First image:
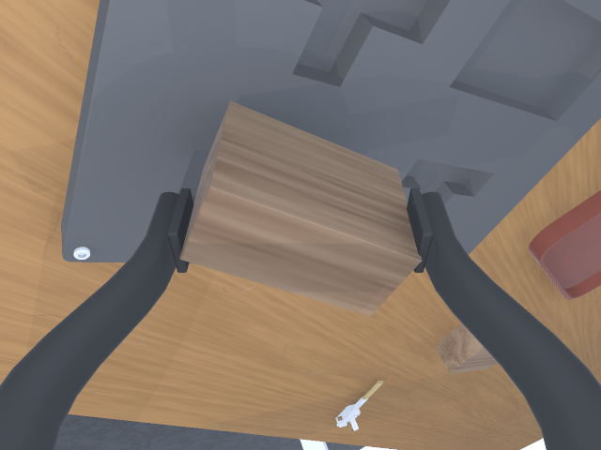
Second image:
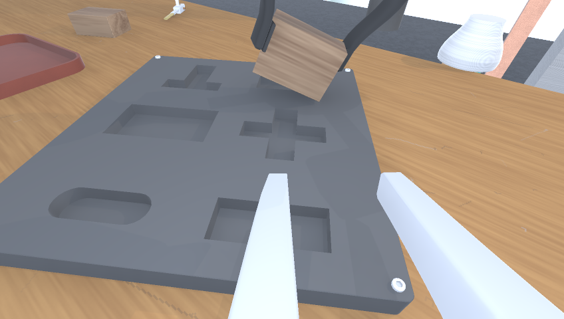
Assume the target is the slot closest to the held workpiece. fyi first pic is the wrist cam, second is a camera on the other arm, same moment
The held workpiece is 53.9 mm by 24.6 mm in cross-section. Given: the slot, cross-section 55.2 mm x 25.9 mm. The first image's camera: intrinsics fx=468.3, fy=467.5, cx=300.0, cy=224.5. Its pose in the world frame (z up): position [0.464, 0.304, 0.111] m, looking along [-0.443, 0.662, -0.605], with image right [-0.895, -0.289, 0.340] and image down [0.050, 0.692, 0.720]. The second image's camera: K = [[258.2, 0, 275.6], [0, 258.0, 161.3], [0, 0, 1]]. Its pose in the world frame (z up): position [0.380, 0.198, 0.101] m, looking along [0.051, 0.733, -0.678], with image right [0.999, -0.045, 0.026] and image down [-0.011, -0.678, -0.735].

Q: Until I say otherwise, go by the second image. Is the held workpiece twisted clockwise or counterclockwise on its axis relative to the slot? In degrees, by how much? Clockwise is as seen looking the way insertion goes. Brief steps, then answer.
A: Across its leading end, its midline runs from (255,65) to (318,94)
Matched to the slot, that would run from (255,65) to (318,94)
So it's rolled about 0°
Final answer: 0°

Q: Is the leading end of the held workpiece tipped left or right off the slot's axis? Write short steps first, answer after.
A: Leading end at (287,80)
30 mm back along its center line: (305,43)
If it were straight, that would be at (290,39)
The difference has a component of 15.7 px right
At about 1.44 px/mm, that's 15.7 / 1.44 = 10.9 mm
Its rear end leans asin(10.9 / 30) = 21° that way, so its leading end points left
Final answer: Left

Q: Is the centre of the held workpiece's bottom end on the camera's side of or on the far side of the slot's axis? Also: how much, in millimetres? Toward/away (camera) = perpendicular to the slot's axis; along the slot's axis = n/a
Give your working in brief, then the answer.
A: The second image: leading end at (287,80), slot at (290,82)
The first image: leading end at (300,168), slot at (261,190)
Let g be the gap along the axis, d the offset away from the second image's camera, and s the offset to the right in the second image
s ≈ -2.5 mm
In the second image it looks 1.6 mm out along the axis: 0.9 g + 0.43 d = 1.6
In the first image it looks 13.8 mm across the axis (right is positive): -0.6 d - 0.8 s = 13.8
Solving: g = 11.2 mm, d = -19.7 mm
Final answer: Camera's side, 19.7 mm

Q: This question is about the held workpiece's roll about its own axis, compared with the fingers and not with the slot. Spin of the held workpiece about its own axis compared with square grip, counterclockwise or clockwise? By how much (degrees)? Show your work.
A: Across its leading end, its midline runs from (255,65) to (318,94)
Square in the fingers, that would run from (255,73) to (315,87)
So it's rolled about 25° clockwise
Final answer: Clockwise, 25°

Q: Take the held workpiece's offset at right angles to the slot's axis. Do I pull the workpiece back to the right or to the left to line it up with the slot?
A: right
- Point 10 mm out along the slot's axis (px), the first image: (270,211)
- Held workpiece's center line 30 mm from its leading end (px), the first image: (300,235)
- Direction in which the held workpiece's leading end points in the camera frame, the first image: [0.00, -0.67, 0.74]
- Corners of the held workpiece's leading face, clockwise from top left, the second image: (257,60), (318,87), (318,102), (252,72)
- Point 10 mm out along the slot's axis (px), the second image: (291,71)
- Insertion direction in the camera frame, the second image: [-0.03, 0.73, 0.68]
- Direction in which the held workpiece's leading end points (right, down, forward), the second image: [-0.39, 0.67, 0.63]
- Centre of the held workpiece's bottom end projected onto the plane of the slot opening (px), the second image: (286,93)
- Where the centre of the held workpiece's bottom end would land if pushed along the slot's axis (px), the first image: (288,145)

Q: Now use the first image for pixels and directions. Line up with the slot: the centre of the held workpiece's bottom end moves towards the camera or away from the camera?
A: Away

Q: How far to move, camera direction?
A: 13.5 mm away from the camera.
